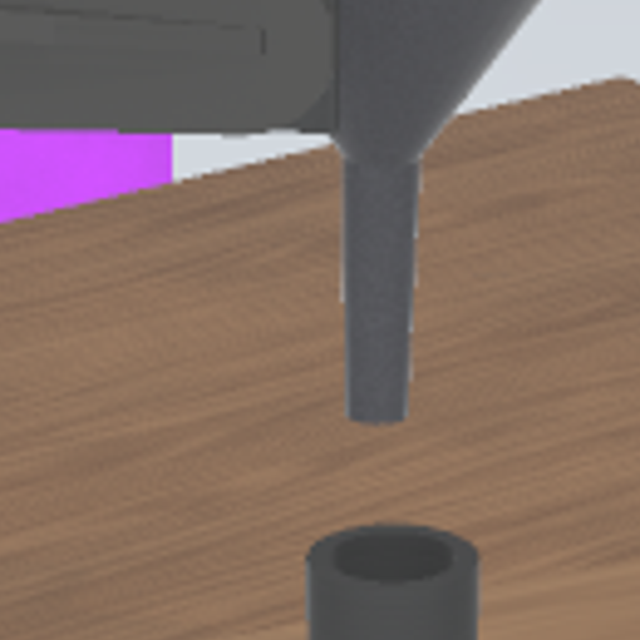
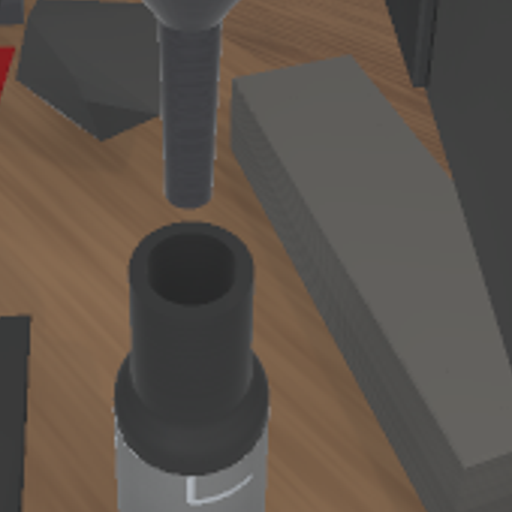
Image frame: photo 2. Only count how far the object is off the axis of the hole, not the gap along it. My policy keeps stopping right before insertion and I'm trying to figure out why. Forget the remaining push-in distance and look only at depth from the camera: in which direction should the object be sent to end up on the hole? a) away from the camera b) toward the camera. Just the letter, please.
a
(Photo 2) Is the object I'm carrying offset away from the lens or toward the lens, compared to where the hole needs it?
It's offset toward the lens.
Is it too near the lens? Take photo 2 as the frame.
Yes
